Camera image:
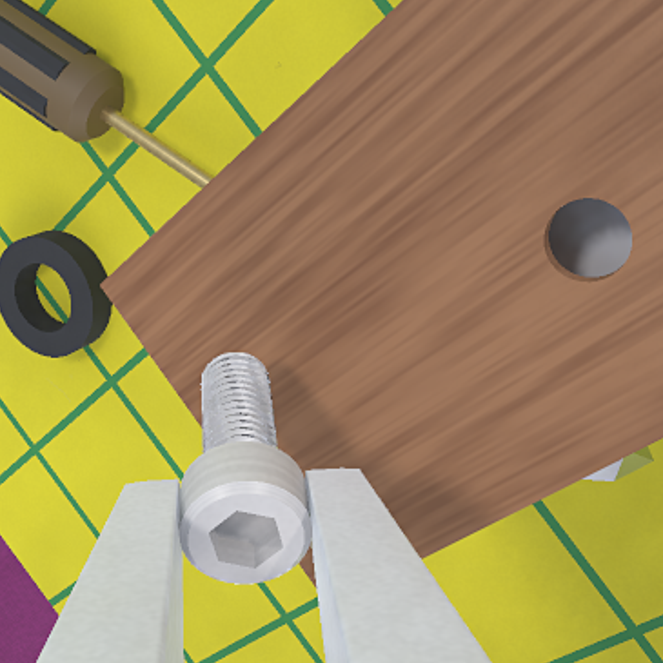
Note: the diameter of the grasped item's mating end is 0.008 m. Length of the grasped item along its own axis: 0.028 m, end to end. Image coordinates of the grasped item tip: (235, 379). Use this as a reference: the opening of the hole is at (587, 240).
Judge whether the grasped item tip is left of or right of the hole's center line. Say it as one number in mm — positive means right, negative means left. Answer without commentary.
-35.1
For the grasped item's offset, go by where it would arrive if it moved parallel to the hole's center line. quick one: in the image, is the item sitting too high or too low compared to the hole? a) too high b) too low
b
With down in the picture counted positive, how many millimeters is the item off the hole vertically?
18.8 mm
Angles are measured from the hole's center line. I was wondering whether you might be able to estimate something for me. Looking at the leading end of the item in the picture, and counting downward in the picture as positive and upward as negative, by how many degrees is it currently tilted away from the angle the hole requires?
-10°
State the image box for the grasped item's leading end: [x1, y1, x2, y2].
[202, 351, 268, 407]
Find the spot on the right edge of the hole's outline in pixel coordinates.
(631, 245)
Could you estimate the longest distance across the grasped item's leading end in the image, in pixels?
66 px
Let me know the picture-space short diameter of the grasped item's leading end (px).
56 px
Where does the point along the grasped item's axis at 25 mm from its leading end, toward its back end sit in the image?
(244, 517)
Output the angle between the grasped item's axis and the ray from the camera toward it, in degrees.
32°
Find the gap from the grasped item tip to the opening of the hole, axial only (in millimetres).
8.7 mm
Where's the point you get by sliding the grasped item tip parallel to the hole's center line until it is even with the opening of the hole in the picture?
(269, 356)
